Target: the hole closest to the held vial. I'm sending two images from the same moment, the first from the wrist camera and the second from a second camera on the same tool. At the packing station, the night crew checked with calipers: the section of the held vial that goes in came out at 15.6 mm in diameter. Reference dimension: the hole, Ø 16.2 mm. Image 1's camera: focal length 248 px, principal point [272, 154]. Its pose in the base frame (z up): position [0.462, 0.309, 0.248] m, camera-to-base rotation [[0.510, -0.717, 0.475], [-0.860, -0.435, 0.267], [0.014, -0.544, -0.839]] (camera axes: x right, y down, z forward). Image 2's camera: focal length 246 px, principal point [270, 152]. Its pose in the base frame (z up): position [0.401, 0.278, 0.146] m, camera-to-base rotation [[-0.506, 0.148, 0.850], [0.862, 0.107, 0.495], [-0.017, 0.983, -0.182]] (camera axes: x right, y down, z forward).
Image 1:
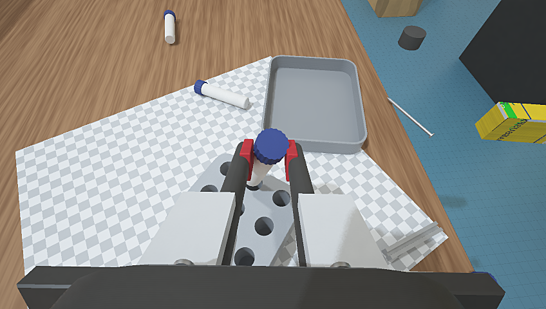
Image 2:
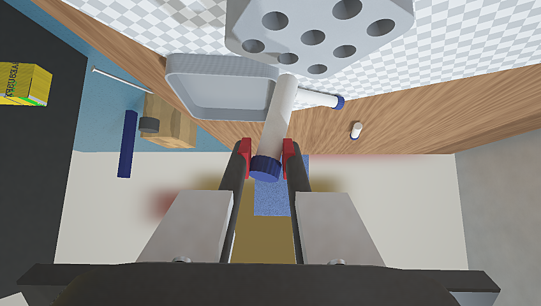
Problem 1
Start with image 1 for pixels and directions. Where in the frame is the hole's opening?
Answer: [253, 182]
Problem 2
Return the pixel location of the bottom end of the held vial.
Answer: [252, 177]
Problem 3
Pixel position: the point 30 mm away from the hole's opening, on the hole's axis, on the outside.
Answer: [252, 166]
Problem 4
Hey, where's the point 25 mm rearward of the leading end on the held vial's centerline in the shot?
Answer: [257, 169]
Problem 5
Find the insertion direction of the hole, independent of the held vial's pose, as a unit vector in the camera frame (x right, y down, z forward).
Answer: [-0.01, 0.54, 0.84]
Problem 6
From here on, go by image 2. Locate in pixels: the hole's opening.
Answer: [287, 58]
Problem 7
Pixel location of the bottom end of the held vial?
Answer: [288, 80]
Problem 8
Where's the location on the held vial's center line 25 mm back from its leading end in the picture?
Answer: [280, 108]
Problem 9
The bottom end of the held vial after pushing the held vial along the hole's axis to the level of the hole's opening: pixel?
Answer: [288, 55]
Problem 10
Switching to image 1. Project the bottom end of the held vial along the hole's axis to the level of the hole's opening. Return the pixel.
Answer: [253, 187]
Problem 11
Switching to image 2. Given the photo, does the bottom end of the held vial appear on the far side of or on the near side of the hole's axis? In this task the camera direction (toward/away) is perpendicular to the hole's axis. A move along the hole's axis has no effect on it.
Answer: near side
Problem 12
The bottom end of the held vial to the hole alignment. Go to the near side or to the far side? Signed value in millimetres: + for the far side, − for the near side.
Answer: 5
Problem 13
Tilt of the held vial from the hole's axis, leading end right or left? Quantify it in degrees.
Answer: right, 11.7°
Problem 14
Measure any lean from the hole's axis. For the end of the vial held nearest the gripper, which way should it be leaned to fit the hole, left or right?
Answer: right
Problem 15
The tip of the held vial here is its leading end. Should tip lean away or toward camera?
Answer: toward
